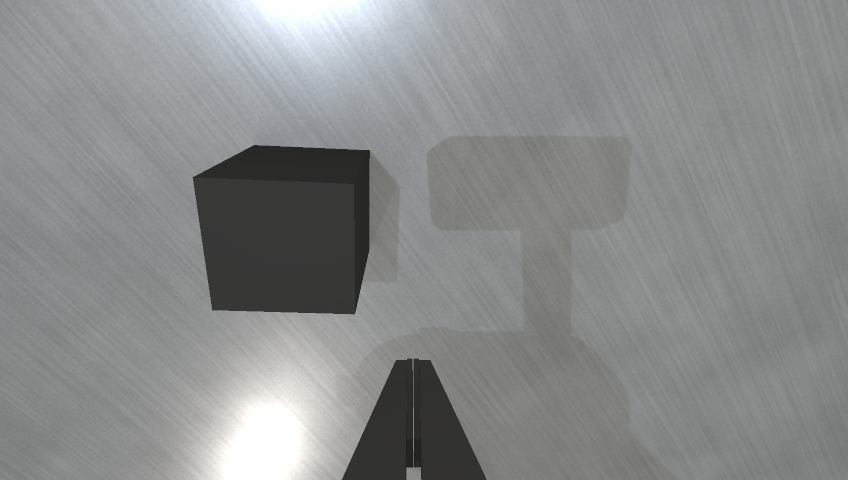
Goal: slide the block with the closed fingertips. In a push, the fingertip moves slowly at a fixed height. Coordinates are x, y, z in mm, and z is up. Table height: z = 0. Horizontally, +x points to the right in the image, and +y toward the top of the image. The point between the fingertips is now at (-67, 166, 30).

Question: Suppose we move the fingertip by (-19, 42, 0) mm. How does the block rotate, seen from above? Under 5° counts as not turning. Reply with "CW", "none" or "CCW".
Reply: CCW

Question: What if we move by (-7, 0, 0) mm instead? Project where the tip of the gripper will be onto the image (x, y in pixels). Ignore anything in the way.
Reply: (389, 371)

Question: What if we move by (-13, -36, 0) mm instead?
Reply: (373, 467)
